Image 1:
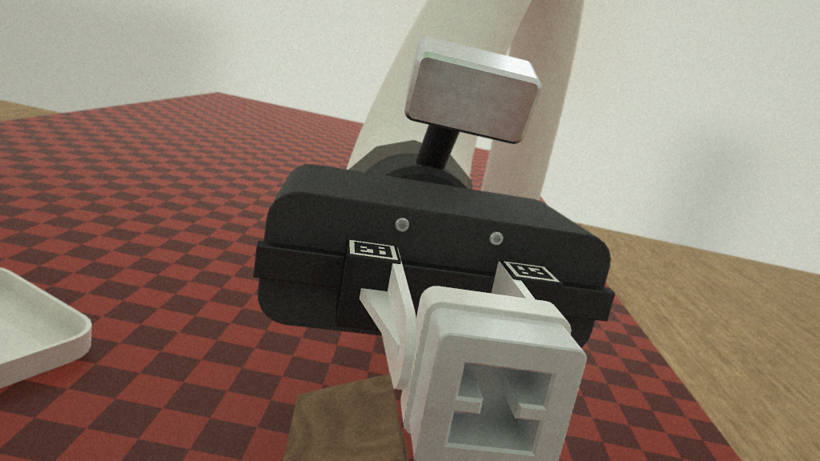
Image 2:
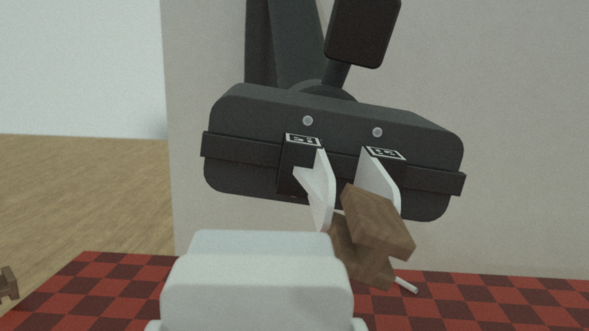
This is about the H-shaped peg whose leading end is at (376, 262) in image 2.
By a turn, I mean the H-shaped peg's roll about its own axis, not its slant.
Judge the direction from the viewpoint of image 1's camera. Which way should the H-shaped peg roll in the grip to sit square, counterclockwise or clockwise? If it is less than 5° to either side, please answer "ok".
Clockwise

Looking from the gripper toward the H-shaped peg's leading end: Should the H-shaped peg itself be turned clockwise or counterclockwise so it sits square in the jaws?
Clockwise

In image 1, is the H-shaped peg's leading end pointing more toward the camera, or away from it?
Away

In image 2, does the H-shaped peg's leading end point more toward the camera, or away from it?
Toward
